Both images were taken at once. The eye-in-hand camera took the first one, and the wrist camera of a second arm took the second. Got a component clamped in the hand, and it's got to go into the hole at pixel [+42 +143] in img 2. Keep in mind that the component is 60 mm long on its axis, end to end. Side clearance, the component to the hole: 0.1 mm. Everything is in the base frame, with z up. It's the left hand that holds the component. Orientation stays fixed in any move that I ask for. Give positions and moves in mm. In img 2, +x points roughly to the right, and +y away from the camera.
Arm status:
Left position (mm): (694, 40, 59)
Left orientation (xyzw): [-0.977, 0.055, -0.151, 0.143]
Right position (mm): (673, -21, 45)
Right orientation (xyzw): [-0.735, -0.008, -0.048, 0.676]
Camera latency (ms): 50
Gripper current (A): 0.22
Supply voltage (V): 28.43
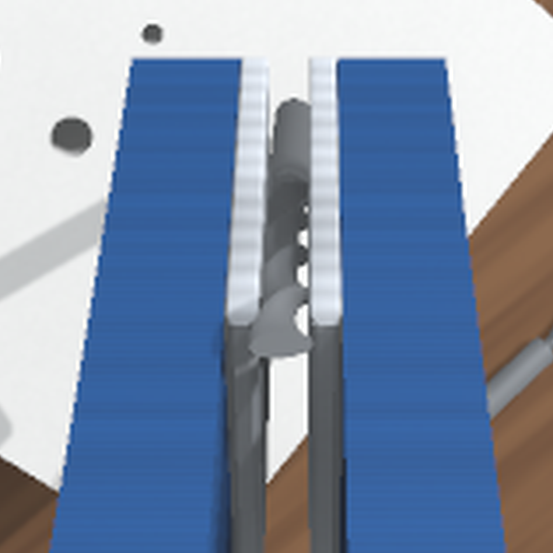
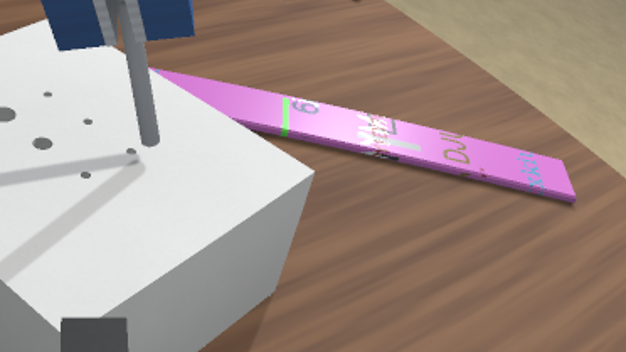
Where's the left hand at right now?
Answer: (694, 40, 59)
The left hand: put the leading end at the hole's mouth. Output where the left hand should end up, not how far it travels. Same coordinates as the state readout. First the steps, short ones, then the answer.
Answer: Now at (694, 40, 59)
Move by (-19, 2, -3)
x: 694 - 19 = 675
y: 40 + 2 = 42
z: 59 - 3 = 56
So: (675, 42, 56)
